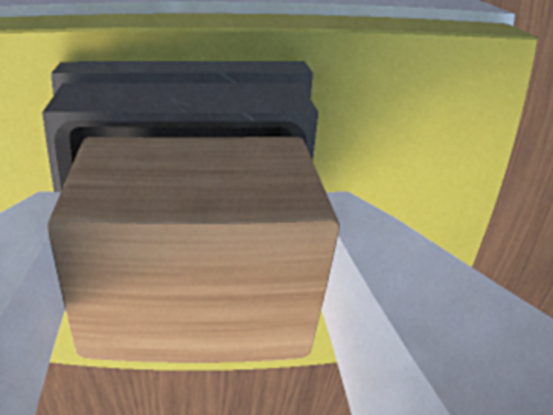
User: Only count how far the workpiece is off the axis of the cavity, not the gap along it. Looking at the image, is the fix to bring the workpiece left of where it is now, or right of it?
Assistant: The fix is to bring it left.
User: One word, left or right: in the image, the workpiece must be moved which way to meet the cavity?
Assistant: left
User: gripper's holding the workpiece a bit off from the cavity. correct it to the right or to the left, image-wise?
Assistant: to the left
